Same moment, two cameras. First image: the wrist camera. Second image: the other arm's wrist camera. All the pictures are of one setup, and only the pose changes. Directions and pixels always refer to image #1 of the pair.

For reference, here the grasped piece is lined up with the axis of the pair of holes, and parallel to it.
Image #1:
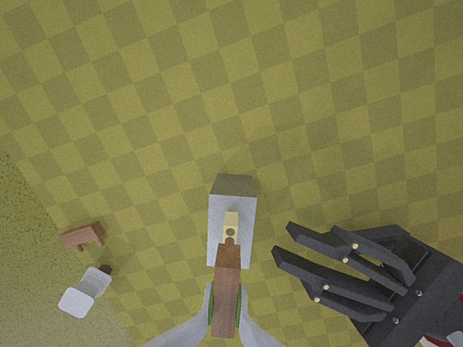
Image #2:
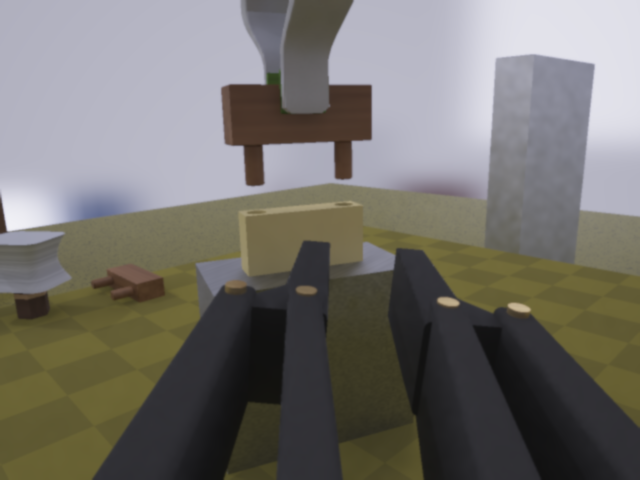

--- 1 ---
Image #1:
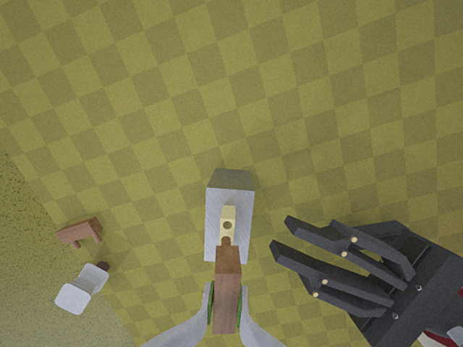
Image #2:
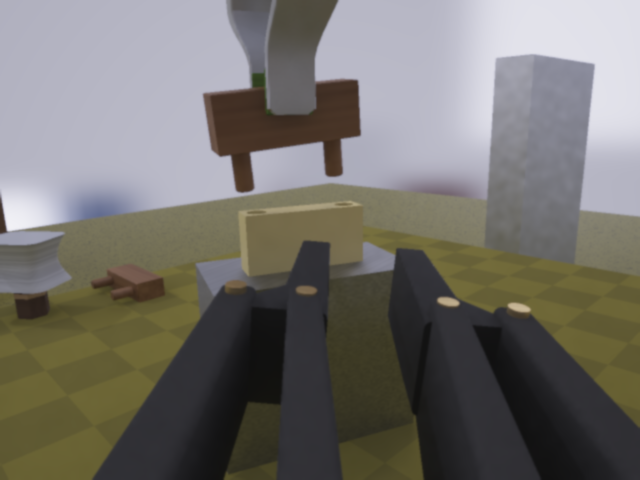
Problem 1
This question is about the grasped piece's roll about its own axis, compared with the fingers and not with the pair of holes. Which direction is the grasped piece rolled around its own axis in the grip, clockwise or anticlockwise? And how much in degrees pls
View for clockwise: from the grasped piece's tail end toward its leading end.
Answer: 0°
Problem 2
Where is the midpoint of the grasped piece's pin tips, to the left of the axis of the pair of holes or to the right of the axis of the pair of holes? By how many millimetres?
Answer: left, 0.1 mm
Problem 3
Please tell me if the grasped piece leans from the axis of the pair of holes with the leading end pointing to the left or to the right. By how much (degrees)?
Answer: left, 6°
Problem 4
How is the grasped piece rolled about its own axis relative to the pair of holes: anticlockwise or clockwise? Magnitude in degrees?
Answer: 0°
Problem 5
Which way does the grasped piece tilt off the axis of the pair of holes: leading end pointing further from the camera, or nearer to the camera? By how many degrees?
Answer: nearer, 5°
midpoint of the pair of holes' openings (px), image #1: [226, 244]
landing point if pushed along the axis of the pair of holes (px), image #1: [225, 248]
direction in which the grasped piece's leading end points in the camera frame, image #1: [-0.05, -0.37, 0.93]
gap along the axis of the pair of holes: 10.4 mm

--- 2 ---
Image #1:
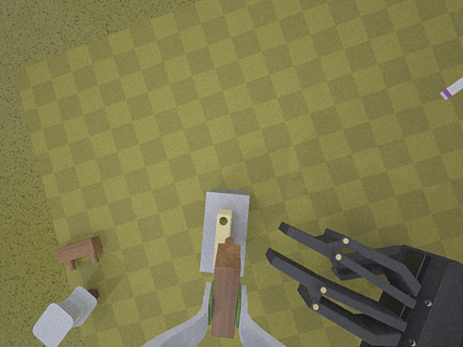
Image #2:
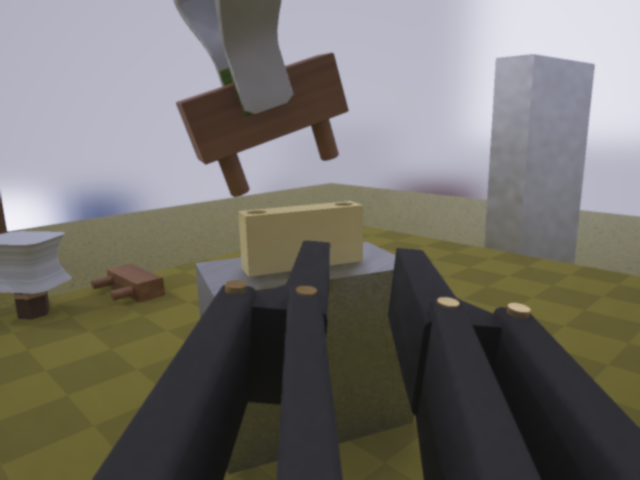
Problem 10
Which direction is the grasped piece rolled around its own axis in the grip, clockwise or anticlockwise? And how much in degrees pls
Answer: 0°
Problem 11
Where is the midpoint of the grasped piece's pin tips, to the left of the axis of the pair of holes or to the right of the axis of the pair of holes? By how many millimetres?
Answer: right, 9.0 mm
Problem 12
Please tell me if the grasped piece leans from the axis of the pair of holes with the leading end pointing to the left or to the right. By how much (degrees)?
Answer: left, 6°
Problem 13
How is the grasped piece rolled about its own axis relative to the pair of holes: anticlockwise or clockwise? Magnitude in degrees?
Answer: 0°
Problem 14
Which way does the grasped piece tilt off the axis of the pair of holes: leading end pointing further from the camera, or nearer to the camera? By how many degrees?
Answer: nearer, 17°
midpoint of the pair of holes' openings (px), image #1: [221, 242]
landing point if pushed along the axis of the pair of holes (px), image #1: [229, 252]
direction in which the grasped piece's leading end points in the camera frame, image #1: [0.04, -0.28, 0.96]
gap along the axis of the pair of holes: 14.3 mm
